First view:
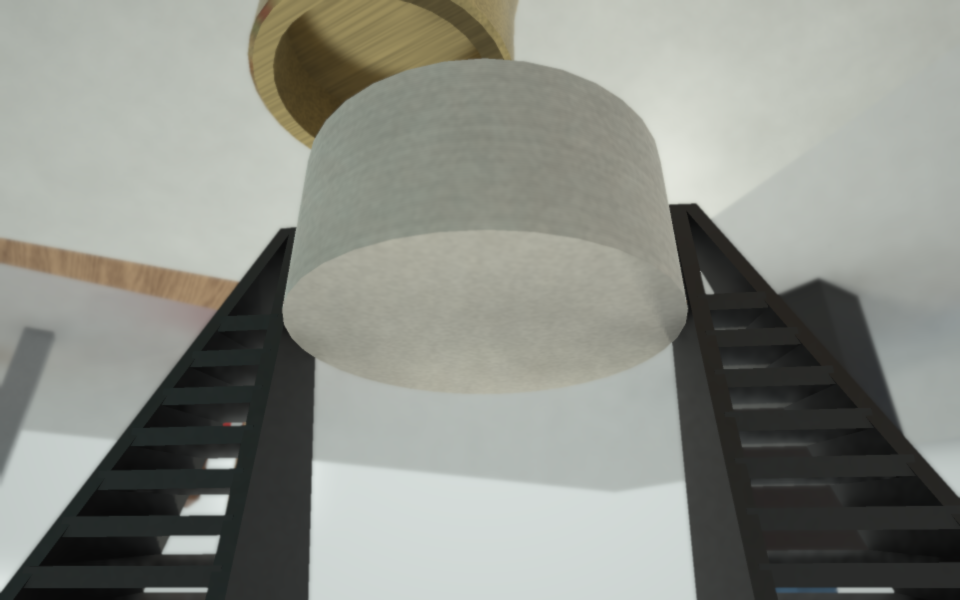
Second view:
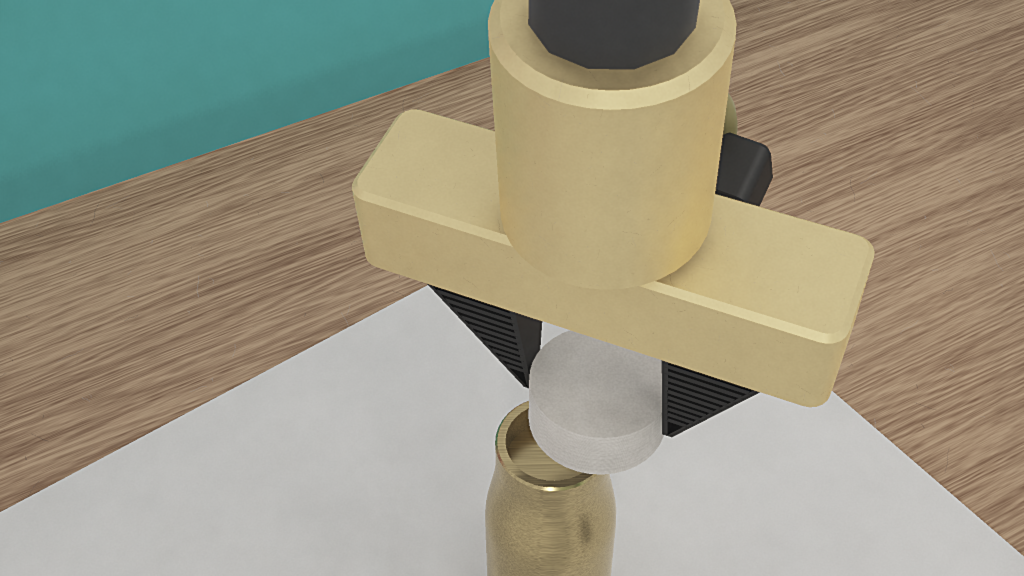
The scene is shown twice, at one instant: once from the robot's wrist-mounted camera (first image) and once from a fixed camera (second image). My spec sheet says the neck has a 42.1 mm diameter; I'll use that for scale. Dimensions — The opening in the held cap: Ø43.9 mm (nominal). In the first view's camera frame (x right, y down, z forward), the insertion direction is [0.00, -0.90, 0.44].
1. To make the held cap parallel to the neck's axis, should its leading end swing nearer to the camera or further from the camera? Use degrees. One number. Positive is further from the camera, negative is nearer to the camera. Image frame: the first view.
0
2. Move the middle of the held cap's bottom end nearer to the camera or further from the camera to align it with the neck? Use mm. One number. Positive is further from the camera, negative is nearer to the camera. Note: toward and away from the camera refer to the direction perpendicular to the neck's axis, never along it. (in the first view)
+4.0
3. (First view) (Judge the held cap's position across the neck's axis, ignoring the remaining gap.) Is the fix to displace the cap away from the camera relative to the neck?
Yes
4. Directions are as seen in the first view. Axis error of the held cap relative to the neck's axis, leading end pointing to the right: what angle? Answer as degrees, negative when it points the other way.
0
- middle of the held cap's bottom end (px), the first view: (483, 198)
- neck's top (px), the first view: (385, 95)
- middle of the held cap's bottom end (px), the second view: (597, 417)
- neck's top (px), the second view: (552, 440)
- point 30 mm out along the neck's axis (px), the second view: (554, 389)
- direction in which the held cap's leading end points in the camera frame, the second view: [0.00, 0.68, 0.74]
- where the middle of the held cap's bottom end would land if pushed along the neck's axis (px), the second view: (594, 454)
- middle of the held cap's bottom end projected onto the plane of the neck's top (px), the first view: (484, 85)
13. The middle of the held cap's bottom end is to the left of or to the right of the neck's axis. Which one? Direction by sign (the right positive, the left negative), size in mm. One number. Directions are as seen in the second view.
+15.3
